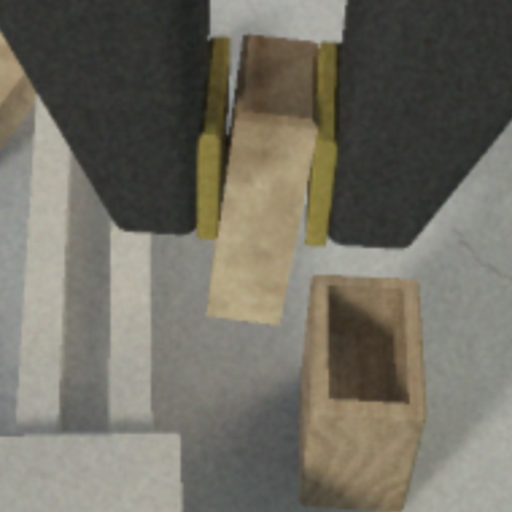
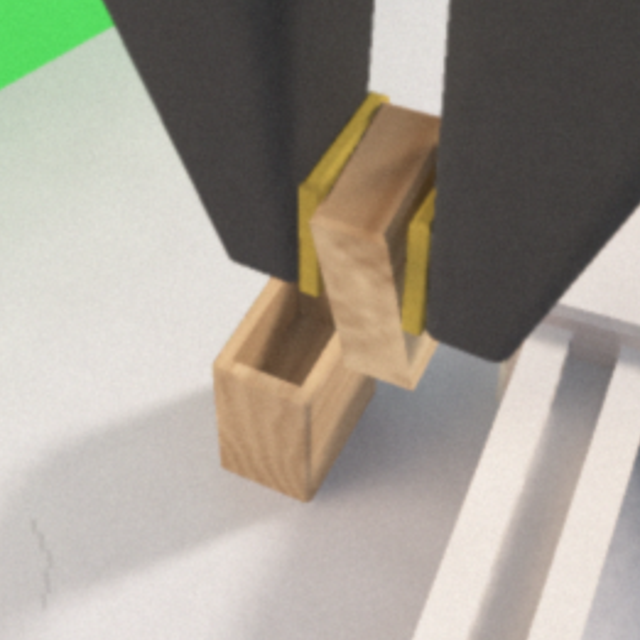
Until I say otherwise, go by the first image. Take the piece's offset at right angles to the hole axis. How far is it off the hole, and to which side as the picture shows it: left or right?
14 mm to the left
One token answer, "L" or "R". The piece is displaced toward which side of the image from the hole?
L
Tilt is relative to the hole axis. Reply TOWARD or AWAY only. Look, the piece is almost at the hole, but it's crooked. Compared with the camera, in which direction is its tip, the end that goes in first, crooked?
TOWARD
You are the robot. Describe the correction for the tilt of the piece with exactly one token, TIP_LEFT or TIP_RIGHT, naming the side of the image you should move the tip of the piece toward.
TIP_RIGHT
